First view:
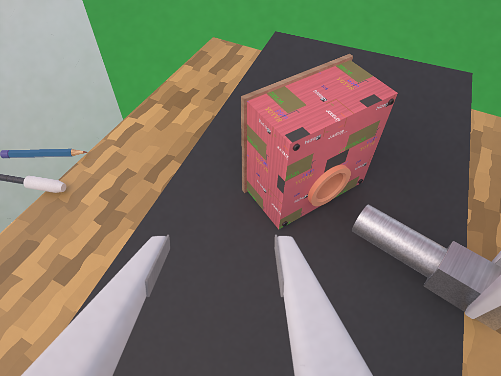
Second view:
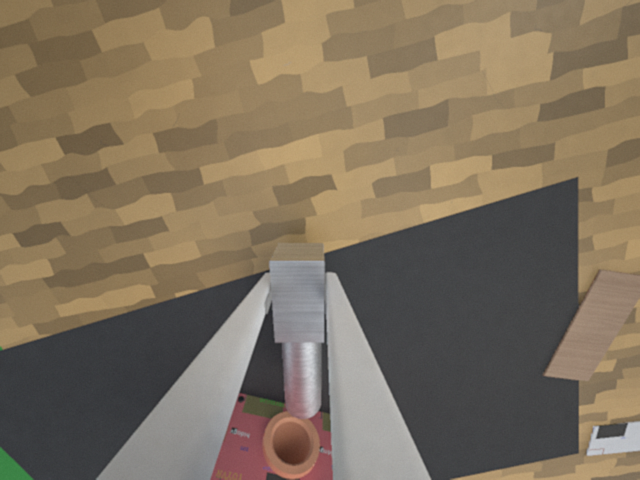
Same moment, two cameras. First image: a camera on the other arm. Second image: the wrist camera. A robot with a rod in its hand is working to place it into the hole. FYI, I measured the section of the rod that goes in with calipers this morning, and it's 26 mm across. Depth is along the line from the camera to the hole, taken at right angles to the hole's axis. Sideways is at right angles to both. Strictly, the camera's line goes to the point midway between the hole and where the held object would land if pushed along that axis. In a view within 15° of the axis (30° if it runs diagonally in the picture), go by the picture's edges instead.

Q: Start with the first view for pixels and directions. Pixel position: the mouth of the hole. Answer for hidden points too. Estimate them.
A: (331,187)
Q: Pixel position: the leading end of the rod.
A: (360,217)
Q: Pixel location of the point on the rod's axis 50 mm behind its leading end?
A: (418,252)
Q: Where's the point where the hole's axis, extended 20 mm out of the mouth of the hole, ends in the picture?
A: (347,203)
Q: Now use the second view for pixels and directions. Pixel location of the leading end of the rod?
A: (303,401)
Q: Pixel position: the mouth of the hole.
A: (292,439)
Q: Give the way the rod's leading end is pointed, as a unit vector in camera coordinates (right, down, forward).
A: [0.00, 0.95, 0.32]
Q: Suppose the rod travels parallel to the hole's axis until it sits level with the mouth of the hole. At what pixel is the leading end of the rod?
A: (290,433)
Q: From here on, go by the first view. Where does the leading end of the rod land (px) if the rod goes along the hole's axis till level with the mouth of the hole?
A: (332,189)
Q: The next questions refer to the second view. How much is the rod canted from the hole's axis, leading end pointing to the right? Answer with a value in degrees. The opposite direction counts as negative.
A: 16
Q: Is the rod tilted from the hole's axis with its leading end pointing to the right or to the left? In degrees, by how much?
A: Right, 16 degrees
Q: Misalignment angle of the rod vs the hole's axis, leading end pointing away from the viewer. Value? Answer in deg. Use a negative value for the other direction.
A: 6
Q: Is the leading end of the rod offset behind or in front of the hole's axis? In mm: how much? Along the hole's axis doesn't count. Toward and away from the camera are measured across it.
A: Behind, 3.0 mm
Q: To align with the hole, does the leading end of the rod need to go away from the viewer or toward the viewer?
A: Toward
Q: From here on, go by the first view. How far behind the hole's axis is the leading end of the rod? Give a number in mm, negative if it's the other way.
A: 4.1
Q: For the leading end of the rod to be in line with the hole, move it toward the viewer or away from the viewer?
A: Toward
